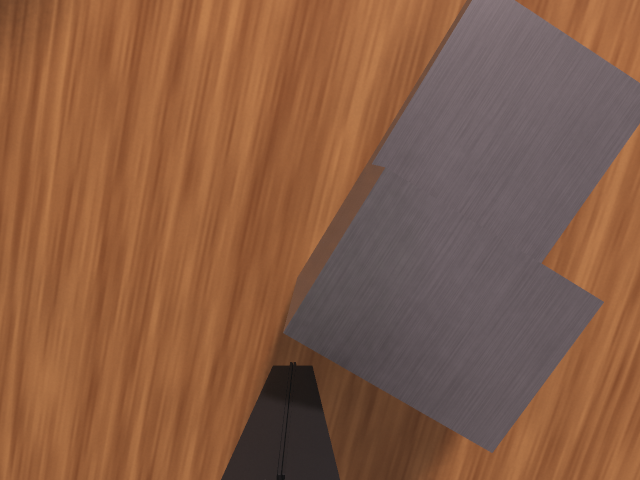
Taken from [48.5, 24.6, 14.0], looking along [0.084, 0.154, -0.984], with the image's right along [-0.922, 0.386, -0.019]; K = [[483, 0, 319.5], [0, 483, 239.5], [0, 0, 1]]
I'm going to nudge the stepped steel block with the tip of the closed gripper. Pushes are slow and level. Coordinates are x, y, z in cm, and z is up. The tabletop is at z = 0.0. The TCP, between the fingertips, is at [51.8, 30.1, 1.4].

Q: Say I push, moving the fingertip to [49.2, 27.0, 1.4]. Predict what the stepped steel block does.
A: It slides, and turns clockwise by about 20° (seen from above).

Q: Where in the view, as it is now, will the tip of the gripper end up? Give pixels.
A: [335, 250]

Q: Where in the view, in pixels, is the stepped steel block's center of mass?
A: [445, 239]

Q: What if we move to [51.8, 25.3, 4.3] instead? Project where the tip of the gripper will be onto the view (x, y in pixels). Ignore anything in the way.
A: [192, 250]

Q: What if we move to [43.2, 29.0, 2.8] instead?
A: [609, 244]
